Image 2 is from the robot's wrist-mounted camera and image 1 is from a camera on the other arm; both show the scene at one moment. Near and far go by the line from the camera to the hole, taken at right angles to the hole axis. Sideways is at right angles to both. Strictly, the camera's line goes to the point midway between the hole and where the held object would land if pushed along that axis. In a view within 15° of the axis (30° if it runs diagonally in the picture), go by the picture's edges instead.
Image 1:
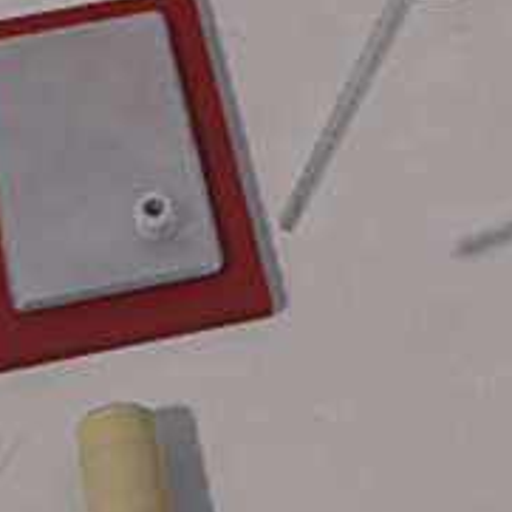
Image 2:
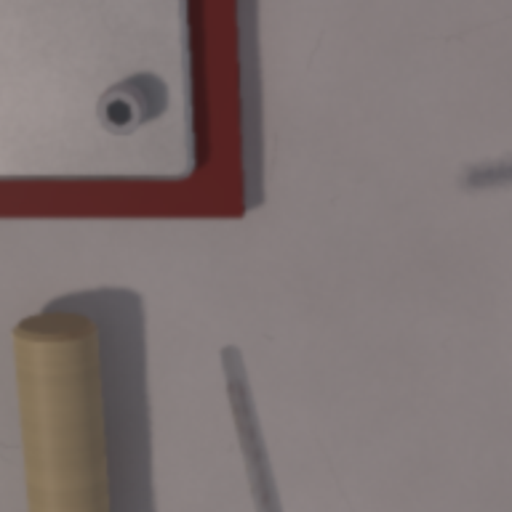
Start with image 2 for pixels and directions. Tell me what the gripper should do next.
Swing the held object's rear end 13.6° left and 3.5° closer to the camera, pivoting on its tip. Shift the held object 26 mm left and 16 mm closer to the camera. Then push it straight in.
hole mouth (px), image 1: (154, 207)
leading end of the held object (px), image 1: (288, 223)
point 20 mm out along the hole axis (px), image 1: (147, 140)
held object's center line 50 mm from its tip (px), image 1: (370, 59)
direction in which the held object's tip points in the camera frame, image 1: [-0.21, 0.54, 0.82]
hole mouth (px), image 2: (119, 112)
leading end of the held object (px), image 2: (230, 353)
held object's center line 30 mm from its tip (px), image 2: (258, 468)
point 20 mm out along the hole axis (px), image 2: (98, 143)
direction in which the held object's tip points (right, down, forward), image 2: [-0.19, -0.57, 0.80]
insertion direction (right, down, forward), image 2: [0.00, -0.45, 0.90]
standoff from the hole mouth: 30 mm
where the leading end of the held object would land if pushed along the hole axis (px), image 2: (246, 289)
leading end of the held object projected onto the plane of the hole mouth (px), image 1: (289, 321)
